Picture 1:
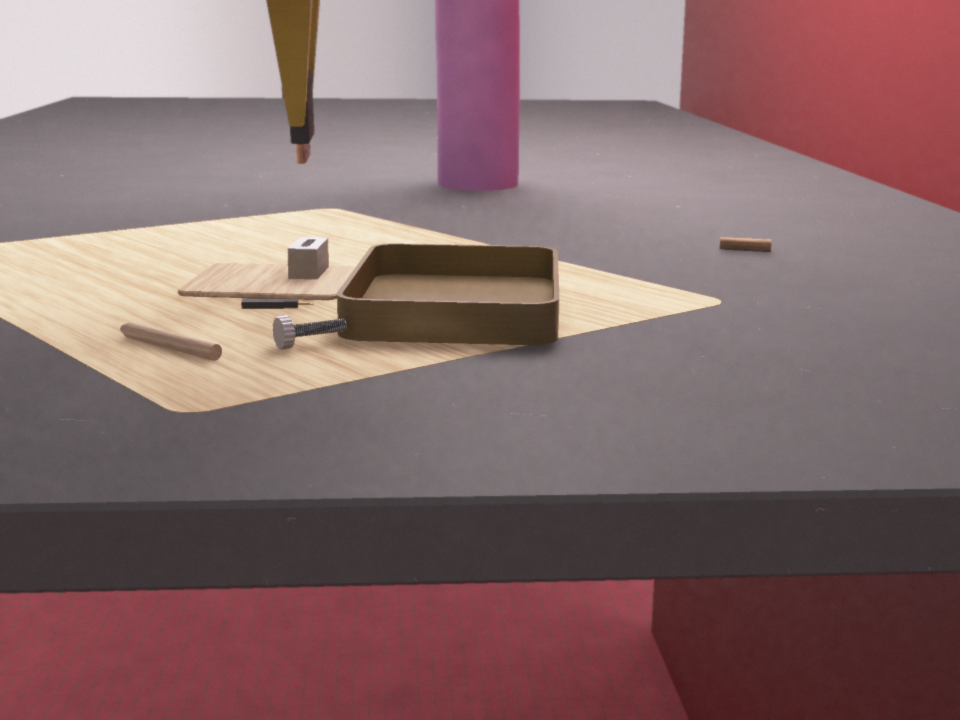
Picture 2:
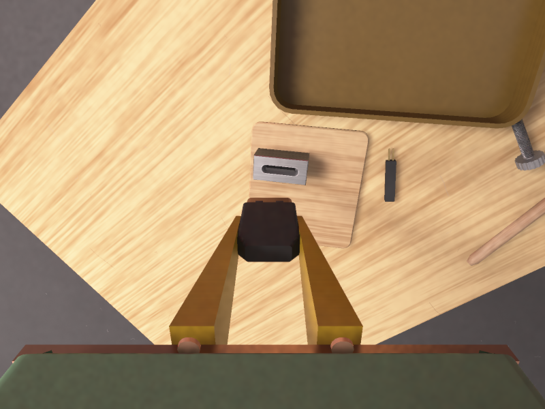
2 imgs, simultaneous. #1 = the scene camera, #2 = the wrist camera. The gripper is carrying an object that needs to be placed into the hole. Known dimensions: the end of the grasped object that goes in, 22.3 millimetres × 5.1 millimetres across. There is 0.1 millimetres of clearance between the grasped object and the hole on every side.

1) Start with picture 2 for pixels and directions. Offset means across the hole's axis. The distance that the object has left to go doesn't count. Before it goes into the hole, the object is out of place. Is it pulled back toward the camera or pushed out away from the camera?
Pushed out

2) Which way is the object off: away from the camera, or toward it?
away

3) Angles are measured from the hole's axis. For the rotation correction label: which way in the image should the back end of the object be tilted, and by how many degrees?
Left, 7°

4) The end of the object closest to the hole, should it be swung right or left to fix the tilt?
It should be swung right.

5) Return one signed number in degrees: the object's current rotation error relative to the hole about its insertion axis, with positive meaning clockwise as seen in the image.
-4

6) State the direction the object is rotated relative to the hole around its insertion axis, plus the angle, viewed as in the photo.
counterclockwise, 4°
